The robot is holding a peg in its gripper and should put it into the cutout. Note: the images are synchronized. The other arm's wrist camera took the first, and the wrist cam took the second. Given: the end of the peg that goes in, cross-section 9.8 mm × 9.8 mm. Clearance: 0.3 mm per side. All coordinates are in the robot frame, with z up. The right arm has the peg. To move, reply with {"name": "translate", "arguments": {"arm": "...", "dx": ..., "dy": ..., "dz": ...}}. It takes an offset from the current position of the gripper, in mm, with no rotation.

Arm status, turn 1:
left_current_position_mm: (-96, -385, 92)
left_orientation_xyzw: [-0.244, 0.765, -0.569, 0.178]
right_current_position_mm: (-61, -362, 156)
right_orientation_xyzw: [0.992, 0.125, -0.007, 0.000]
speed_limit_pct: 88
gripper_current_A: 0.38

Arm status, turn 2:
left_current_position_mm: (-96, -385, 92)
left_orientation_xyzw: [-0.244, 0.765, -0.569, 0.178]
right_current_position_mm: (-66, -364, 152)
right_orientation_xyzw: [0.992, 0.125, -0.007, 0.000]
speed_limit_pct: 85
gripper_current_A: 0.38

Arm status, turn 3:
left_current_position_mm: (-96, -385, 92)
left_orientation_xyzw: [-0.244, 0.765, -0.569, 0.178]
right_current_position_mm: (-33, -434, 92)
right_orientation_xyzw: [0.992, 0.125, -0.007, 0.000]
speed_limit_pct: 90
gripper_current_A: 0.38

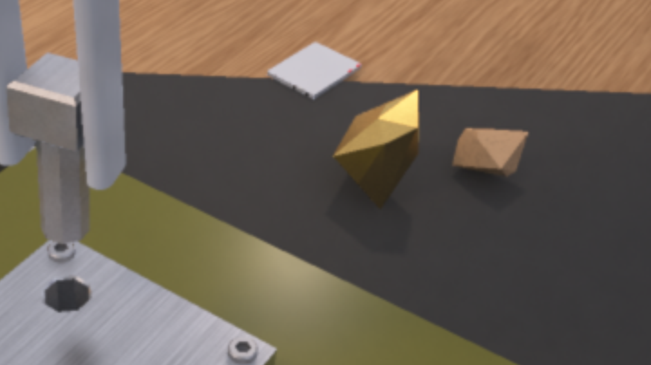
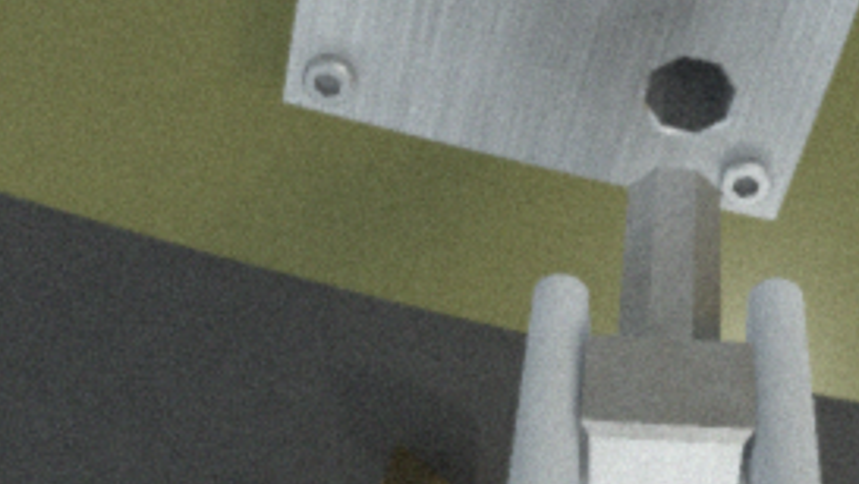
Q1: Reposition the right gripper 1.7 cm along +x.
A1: {"name": "translate", "arguments": {"arm": "right", "dx": 17, "dy": 0, "dz": 0}}

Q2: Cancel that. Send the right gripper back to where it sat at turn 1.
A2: {"name": "translate", "arguments": {"arm": "right", "dx": -28, "dy": 72, "dz": 64}}

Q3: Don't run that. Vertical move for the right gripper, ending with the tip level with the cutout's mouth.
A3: {"name": "translate", "arguments": {"arm": "right", "dx": 0, "dy": 0, "dz": -21}}
